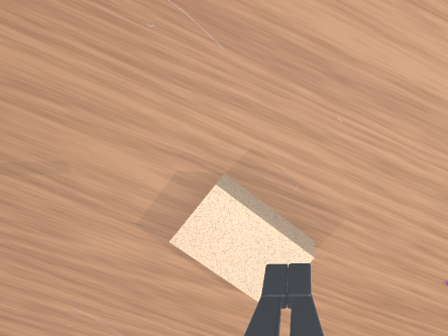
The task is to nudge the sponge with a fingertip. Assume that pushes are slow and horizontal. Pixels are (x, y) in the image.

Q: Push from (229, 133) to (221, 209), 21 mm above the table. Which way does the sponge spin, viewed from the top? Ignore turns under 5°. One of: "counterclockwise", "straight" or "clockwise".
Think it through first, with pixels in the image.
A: In the image, it goes mostly down.
The center of mass is at (245, 241). Projected to the push's height, it's at (244, 245).
The push's line passes left of the center of mass.
Pushing down, left of the center of mass, turns it counterclockwise.
Answer: counterclockwise
